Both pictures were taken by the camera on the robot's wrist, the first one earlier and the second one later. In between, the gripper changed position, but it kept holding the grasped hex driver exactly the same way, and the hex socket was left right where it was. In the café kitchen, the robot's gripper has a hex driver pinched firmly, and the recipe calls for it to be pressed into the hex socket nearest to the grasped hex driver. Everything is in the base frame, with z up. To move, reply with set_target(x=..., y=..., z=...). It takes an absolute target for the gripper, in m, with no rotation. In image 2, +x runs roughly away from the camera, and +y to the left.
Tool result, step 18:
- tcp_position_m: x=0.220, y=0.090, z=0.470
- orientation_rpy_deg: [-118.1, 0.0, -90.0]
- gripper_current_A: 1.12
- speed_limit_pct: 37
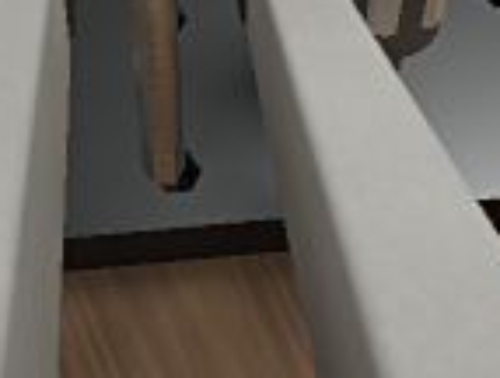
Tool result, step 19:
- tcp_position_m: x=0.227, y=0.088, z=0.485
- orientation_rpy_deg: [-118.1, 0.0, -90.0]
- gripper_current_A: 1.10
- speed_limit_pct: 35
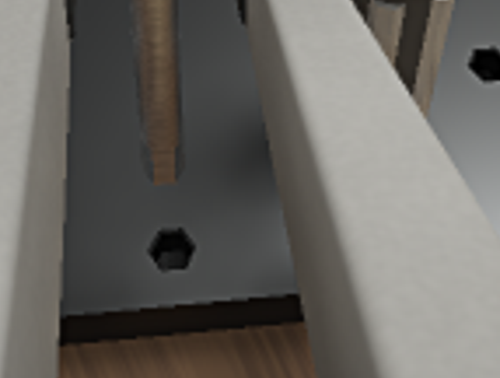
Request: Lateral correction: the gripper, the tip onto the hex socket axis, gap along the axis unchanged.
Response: set_target(x=0.228, y=0.088, z=0.485)
